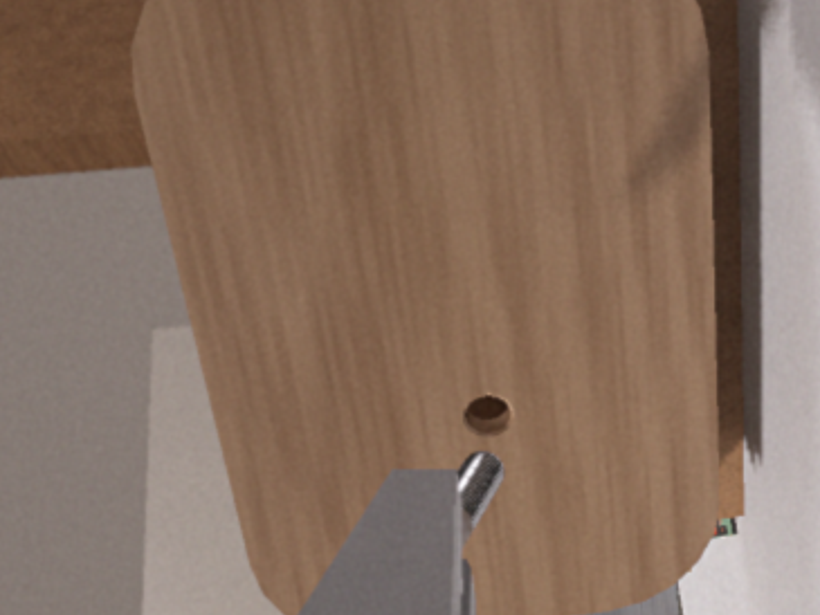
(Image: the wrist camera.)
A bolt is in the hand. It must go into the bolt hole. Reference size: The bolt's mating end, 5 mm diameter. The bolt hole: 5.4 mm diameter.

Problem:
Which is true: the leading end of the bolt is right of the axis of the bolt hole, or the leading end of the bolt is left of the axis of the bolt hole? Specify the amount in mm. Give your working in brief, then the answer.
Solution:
Leading end at x=483, y=469, bolt hole at x=488, y=415
Gap along the axis ≈ 10.7 mm
Pushed straight in, it lands at x=482, y=418
Its miss has a component of 6.3 px left
Scale that way ≈ 8.42 px/mm
Offset = 6.3 / 8.42 = 0.7 mm
Answer: Left, 0.7 mm
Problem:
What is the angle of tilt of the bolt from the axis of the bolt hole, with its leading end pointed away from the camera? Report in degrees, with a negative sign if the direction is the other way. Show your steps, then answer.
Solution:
Leading end at x=483, y=469
10 mm back along its center line: x=460, y=507
If it were straight, that would be at x=485, y=524
The difference has a component of 14.9 px towards the camera
At about 7.52 px/mm, that's 14.9 / 7.52 = 2.0 mm
Its tail end leans asin(2.0 / 10) = 12° that way, so its leading end points away from the camera
Answer: 12
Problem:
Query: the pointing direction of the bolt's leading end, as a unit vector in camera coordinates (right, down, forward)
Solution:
[0.06, -0.27, 0.96]
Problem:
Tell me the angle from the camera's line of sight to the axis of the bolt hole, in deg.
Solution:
33°
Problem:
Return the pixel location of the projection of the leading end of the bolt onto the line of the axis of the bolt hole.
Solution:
x=490, y=467
